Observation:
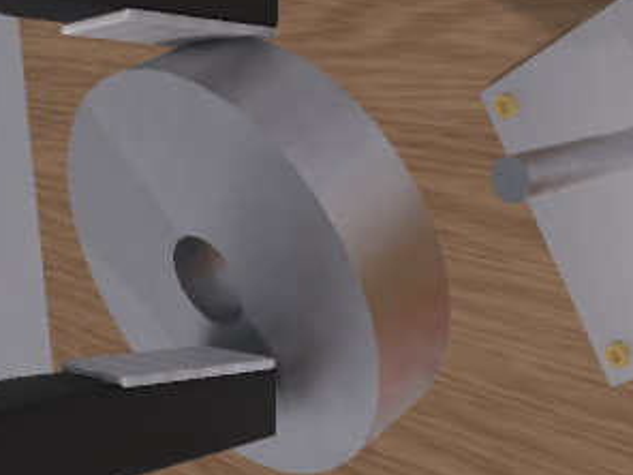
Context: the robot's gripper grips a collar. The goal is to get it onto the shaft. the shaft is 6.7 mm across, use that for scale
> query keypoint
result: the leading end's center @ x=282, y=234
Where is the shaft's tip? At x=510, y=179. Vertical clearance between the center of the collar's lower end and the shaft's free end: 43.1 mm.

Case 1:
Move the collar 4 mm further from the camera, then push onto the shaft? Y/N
No. Swing the collar's rear end 14° toward the top of the picture, pivoting on its leading end. Then make that move, and push it straight on.
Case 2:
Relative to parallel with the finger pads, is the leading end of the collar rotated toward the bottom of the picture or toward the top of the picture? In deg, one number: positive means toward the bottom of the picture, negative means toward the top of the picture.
-24
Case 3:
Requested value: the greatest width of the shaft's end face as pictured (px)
49 px
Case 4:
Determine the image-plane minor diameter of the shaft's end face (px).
38 px
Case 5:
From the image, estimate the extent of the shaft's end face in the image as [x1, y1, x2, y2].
[491, 155, 529, 204]
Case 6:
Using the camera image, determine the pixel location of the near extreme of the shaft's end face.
x=528, y=175
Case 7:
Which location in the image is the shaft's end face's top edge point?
x=503, y=156
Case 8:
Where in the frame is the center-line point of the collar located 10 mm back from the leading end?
x=212, y=278
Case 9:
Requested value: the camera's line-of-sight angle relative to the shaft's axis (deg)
40°
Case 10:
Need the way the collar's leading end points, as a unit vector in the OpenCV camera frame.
[0.65, -0.40, 0.65]
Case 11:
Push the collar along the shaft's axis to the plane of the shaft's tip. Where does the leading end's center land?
x=532, y=171
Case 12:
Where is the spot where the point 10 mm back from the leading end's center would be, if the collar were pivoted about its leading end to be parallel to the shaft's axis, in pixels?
x=205, y=254
